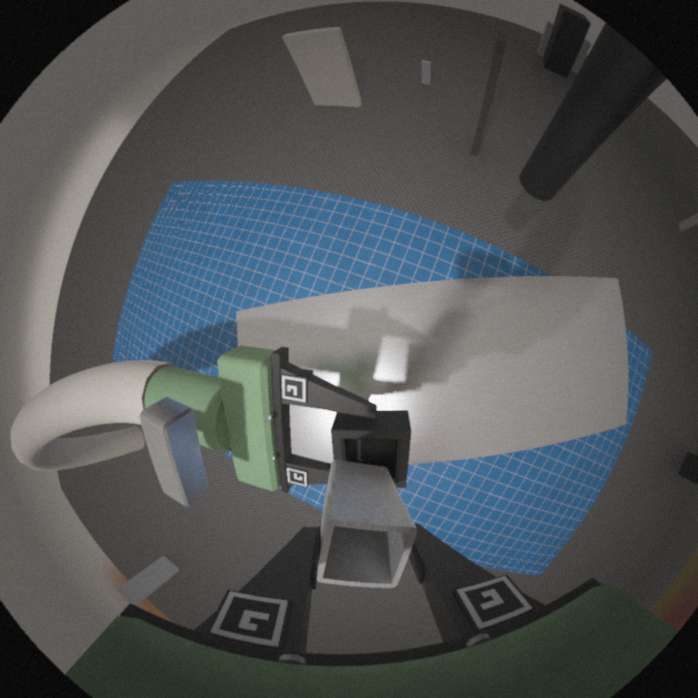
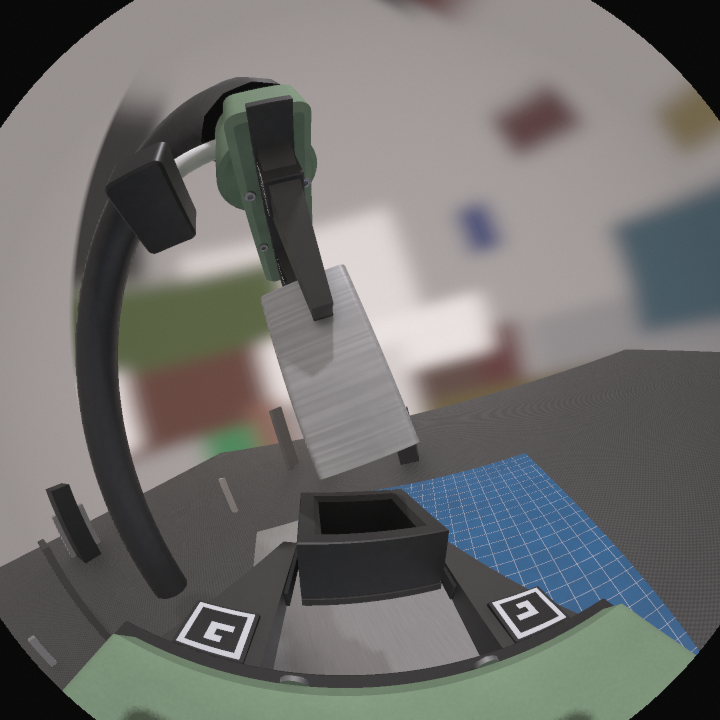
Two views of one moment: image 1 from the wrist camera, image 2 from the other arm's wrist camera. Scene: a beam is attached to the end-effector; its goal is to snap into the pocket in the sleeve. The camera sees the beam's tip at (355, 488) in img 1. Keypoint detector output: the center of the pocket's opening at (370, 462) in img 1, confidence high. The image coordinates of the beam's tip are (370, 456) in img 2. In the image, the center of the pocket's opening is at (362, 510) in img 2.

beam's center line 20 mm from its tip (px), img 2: (347, 399)
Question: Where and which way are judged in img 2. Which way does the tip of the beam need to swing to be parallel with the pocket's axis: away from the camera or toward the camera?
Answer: away
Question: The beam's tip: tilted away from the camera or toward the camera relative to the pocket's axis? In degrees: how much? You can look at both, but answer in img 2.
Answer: 5.5° toward
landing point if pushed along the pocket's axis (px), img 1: (358, 462)
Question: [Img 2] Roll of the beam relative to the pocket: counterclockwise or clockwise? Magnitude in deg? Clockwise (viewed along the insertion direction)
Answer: 12.4° clockwise
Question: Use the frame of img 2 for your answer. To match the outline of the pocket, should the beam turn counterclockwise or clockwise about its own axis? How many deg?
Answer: 12.4° counterclockwise
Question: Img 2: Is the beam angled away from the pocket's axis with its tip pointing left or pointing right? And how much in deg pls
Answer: 22.1° right
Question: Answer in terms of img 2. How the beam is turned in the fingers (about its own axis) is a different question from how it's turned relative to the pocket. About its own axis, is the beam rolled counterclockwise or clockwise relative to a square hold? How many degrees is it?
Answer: 10.1° clockwise
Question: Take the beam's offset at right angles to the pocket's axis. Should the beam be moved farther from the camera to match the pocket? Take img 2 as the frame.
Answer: Yes
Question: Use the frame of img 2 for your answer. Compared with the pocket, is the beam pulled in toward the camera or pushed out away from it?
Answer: Pulled in
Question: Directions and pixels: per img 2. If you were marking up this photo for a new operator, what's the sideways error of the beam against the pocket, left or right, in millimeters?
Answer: Right, 2.2 mm
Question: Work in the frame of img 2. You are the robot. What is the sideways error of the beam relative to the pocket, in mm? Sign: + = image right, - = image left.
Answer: +2.2 mm
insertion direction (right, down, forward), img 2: [-0.01, 0.99, -0.10]
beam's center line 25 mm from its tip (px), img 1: (358, 511)
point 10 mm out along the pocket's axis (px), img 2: (363, 485)
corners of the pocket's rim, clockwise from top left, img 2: (318, 497), (391, 494), (419, 523), (321, 531)
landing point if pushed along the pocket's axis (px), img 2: (368, 518)
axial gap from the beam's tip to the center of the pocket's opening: 22.2 mm
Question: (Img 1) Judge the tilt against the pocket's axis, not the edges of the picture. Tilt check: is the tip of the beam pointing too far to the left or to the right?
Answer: left
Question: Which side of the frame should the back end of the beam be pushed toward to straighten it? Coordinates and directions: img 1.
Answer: Left
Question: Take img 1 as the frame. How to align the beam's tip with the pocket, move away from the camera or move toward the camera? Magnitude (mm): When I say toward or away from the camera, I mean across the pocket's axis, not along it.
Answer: 1.4 mm toward
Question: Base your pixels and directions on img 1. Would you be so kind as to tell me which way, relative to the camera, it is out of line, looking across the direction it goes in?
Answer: Away from the camera
